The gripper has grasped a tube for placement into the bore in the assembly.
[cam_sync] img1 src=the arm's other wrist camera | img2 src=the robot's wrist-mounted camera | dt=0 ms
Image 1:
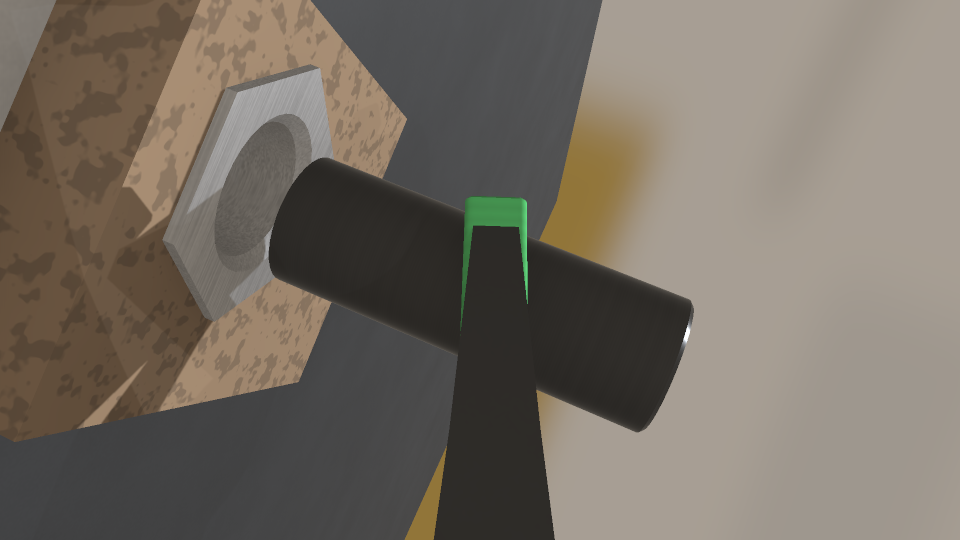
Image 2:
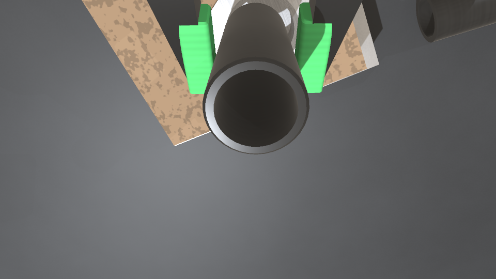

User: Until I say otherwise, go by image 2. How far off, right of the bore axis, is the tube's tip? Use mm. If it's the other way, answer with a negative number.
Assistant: -3.0
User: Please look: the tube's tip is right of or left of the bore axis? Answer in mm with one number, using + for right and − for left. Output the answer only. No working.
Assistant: -3.0
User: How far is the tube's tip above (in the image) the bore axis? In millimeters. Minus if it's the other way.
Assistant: +0.2
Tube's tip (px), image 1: (306, 219)
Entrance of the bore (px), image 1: (267, 194)
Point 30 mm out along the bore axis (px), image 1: (433, 261)
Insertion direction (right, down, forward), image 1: [-0.92, -0.37, 0.15]
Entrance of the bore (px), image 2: (263, 31)
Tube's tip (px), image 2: (255, 35)
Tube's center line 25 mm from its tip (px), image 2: (255, 56)
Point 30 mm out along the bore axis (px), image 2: (265, 55)
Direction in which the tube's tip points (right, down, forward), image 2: [0.01, -0.49, 0.87]
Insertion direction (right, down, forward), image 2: [0.01, -0.49, 0.87]
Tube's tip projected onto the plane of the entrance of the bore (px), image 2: (255, 30)
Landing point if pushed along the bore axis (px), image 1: (270, 205)
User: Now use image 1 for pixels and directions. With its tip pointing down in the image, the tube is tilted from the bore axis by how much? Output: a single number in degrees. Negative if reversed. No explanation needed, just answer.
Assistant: 0
